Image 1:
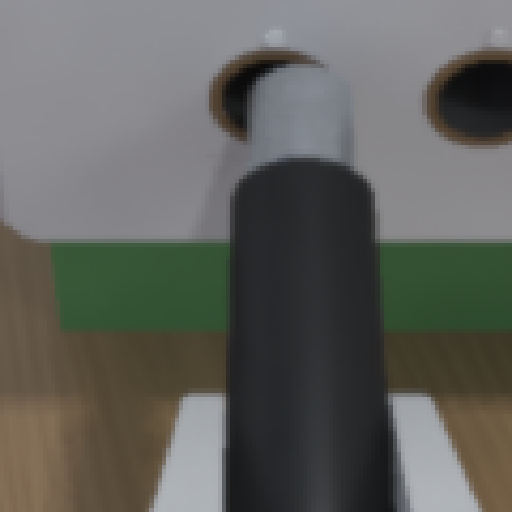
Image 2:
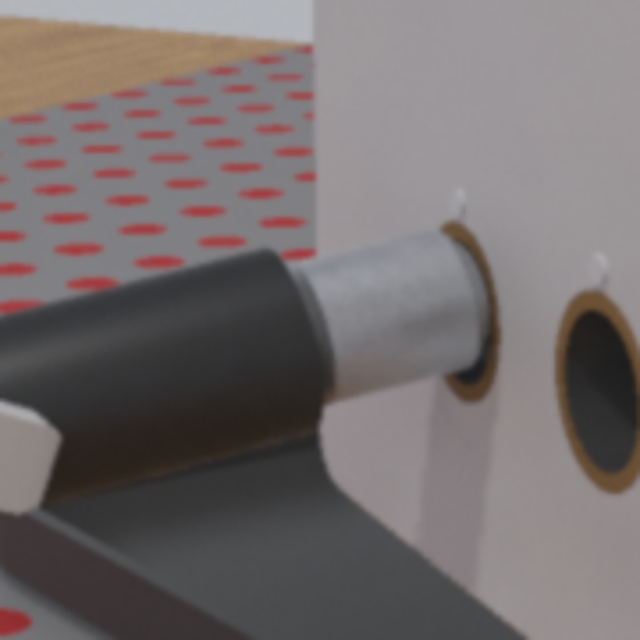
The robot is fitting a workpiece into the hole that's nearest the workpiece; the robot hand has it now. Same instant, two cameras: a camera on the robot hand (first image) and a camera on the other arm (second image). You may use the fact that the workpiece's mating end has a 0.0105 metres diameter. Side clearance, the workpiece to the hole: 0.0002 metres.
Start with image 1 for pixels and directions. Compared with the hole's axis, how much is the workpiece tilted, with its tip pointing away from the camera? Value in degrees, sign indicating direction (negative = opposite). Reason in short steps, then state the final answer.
If it were straight, the workpiece would be seen about 41° from end-on
It's seen about 50° from end-on
Its tail end leans 50 - 41 = 9° away from the camera, so its tip points towards the camera
Answer: -9
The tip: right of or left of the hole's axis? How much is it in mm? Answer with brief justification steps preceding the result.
Tip at [301, 87], hole at [273, 99]
Gap along the axis ≈ 0.7 mm
Pushed straight in, it lands at [300, 82]
Its miss has a component of 27.7 px right
Scale that way ≈ 9.72 px/mm
Offset = 27.7 / 9.72 = 2.8 mm
Answer: 2.8 mm right
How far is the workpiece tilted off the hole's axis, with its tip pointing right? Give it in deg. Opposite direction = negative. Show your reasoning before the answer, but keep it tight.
Tip at [301, 87]
30 mm back along its center line: [306, 357]
If it were straight, that would be at [312, 325]
The difference has a component of 7.5 px left
At about 11.79 px/mm, that's 7.5 / 11.79 = 0.6 mm
Its tail end leans asin(0.6 / 30) = 1° that way, so its tip points right
Answer: 1
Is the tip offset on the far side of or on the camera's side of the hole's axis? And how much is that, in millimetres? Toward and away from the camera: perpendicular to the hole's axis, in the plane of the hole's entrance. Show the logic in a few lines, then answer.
Image 1: tip at [301, 87], hole at [273, 99]
Image 2: tip at [467, 292], hole at [461, 312]
Let g be the gap along the axis, d the offset away from image 1's camera, and s the offset to the right in image 1
s ≈ 2.8 mm
In image 1 it looks -1.1 mm out along the axis: 0.67 g + 0.75 d - 0.01 s = -1.1
In image 2 it looks -1.4 mm across the axis (down is positive): 0.97 d + 0.23 s = -1.4
Solving: g = 0.8 mm, d = -2.1 mm
Answer: 2.1 mm to the camera's side
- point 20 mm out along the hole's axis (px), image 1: [277, 246]
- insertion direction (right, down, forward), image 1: [0.00, -0.57, 0.82]
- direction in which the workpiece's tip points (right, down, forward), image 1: [0.01, -0.68, 0.73]
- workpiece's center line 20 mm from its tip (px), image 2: [209, 360]
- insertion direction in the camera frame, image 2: [0.97, -0.08, 0.23]
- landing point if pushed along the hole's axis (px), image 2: [476, 291]
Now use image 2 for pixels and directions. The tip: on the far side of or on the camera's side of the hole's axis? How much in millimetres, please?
3.3 mm to the camera's side
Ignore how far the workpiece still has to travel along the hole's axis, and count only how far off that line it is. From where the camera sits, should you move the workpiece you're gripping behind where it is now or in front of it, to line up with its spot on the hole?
Behind
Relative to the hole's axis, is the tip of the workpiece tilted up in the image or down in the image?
up
